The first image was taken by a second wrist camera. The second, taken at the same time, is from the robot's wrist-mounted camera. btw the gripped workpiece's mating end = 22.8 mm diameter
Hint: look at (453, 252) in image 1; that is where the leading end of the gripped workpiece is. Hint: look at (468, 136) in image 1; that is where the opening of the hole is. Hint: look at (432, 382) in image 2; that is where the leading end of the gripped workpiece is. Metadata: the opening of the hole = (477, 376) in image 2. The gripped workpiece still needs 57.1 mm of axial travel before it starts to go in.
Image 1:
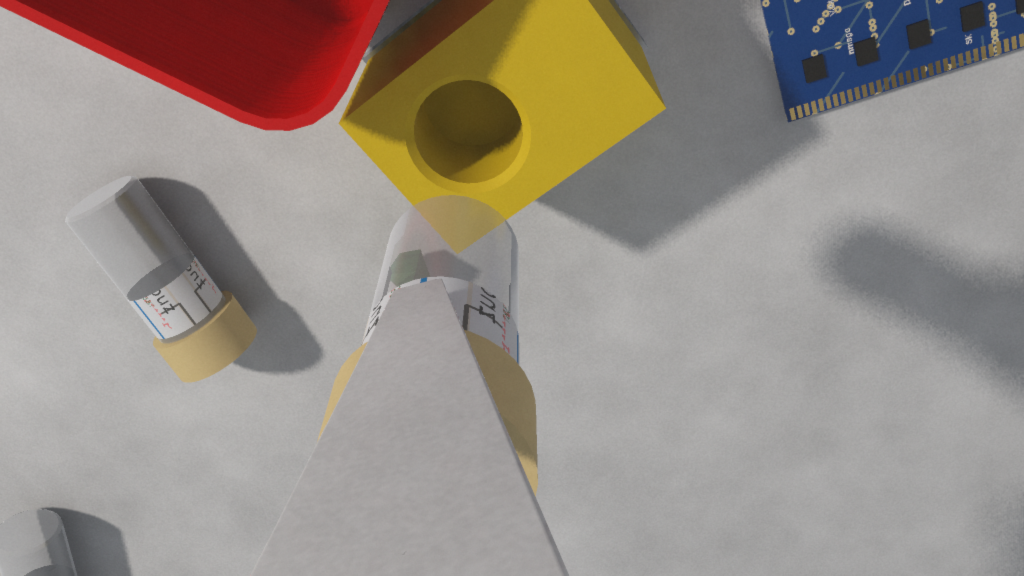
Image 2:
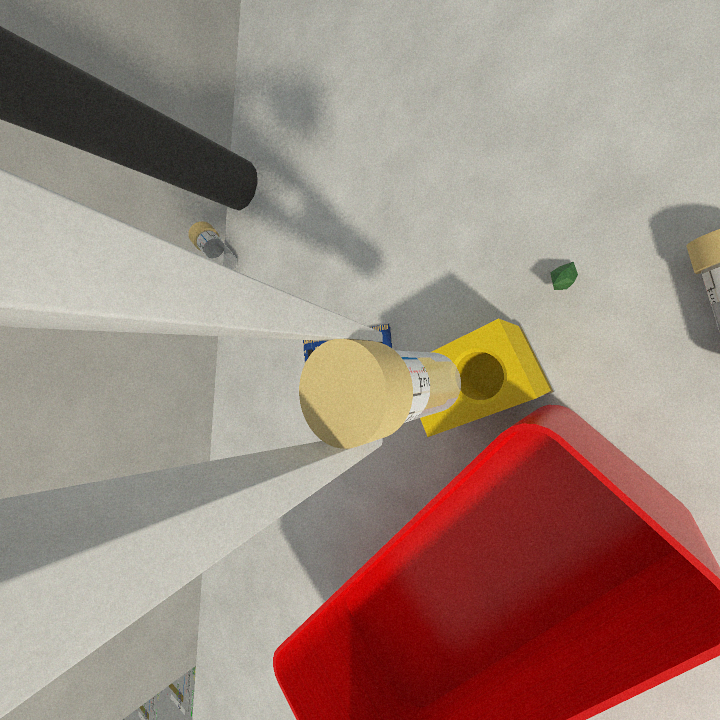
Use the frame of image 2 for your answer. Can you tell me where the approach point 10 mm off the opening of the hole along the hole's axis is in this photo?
(471, 376)

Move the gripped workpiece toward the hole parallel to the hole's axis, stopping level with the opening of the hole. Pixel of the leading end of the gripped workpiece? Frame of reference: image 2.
(477, 376)

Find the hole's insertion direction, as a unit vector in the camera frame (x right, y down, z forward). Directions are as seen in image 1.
[0.01, -0.50, 0.87]

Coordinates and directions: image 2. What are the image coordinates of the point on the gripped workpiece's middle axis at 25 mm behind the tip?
(402, 385)

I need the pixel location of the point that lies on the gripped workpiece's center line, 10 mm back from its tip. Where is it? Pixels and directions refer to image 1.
(450, 280)

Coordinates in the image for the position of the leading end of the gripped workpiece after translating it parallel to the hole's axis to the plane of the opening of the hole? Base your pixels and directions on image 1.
(468, 134)

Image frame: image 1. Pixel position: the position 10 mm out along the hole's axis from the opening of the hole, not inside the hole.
(465, 152)

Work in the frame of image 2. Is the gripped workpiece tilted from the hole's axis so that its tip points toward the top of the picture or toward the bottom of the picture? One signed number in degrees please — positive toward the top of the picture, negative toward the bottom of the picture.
-0.1
